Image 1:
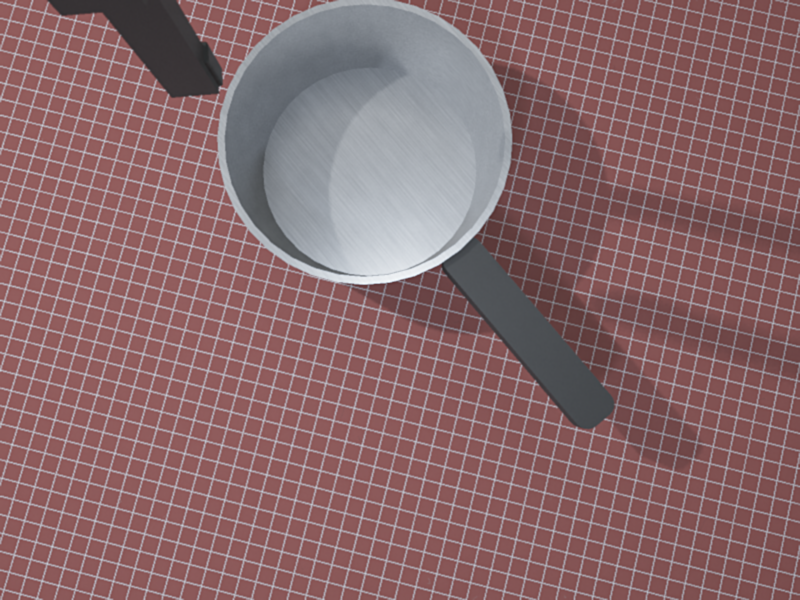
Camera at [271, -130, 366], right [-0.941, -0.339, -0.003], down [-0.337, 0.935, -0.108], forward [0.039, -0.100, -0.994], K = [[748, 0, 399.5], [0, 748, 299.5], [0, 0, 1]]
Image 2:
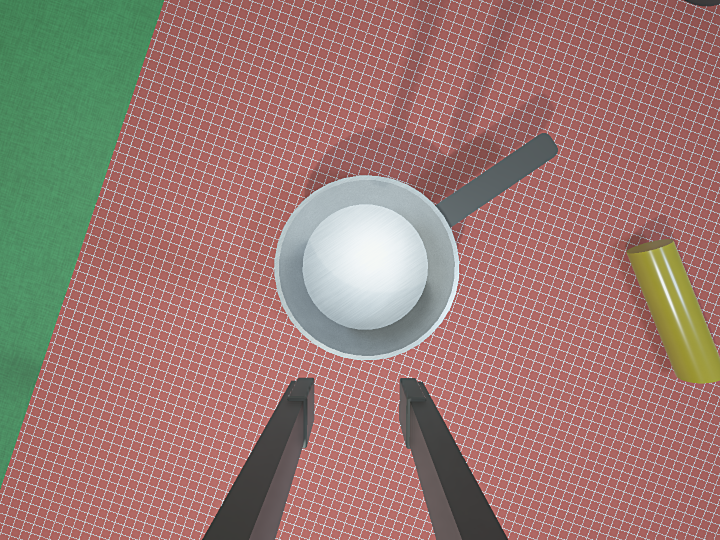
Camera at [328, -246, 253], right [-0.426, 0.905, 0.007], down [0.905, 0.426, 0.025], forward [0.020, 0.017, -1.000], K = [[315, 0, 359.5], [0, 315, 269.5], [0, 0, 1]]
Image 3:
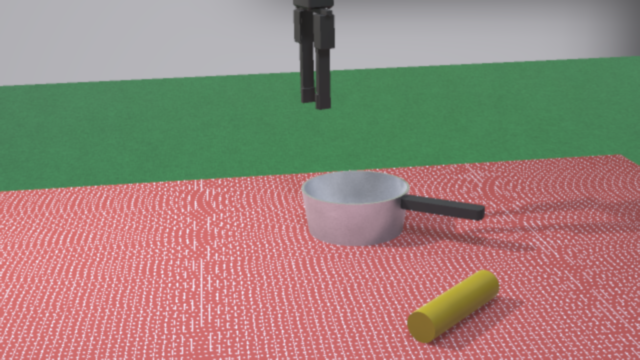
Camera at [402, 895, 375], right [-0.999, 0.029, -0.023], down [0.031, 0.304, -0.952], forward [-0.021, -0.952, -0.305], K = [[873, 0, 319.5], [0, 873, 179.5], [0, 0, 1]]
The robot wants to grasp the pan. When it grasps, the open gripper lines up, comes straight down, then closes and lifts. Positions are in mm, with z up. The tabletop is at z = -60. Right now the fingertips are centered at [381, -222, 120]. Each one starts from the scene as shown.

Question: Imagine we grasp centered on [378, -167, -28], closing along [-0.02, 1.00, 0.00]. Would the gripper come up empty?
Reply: Yes.

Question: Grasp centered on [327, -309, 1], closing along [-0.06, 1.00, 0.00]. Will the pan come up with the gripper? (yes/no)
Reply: no

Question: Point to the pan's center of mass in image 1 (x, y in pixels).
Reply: [375, 169]

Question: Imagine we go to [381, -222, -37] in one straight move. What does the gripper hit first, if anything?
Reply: The pan

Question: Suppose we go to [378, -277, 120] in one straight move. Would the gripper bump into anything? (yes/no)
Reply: no
